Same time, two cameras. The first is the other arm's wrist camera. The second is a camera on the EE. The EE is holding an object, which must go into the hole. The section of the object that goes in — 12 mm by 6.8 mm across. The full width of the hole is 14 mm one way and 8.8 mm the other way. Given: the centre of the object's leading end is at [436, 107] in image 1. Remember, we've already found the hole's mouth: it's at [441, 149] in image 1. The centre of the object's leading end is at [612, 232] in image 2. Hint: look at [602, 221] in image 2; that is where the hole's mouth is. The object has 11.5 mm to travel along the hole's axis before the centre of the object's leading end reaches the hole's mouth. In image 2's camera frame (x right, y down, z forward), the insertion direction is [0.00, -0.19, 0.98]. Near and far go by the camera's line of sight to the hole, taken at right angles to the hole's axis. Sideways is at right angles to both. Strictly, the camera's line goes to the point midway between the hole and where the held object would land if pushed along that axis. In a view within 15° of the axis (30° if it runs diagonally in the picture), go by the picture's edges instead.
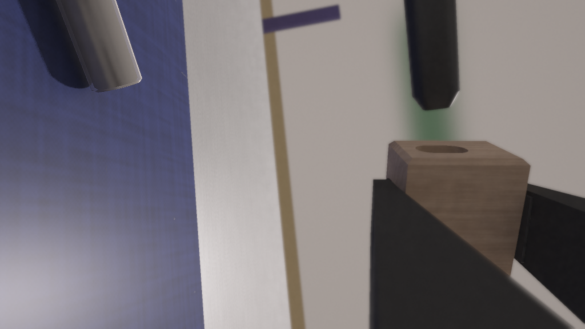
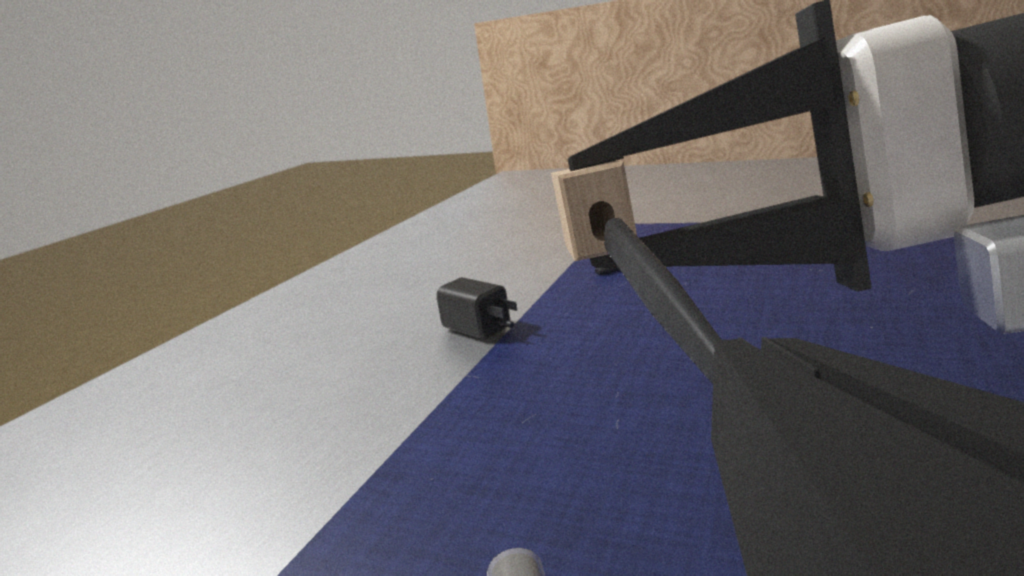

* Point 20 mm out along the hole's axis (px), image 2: [611, 227]
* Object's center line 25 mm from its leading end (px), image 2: [630, 255]
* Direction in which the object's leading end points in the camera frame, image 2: [-0.08, -0.35, 0.93]
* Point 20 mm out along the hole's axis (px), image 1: [449, 75]
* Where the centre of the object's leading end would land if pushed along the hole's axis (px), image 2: [607, 228]
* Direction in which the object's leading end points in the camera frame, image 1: [0.18, 0.93, 0.32]
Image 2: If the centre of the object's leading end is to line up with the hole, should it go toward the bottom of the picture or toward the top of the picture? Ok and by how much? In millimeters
2.6 mm up
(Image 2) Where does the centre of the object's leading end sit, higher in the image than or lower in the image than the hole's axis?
Lower
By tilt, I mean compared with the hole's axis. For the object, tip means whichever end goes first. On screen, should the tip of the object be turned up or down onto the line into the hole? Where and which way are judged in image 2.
down
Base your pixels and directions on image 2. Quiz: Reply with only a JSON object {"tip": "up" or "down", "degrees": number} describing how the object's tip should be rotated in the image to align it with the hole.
{"tip": "down", "degrees": 10}
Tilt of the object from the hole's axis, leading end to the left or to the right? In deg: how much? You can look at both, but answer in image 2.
5° left
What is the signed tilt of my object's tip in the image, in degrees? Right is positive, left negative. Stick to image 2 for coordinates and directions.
-5°
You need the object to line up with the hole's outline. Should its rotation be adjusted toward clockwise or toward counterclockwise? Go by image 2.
It should be adjusted toward counterclockwise.
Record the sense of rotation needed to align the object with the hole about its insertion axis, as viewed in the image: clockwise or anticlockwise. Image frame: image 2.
anticlockwise
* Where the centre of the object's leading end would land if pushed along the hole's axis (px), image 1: [431, 149]
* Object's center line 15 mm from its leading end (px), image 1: [432, 50]
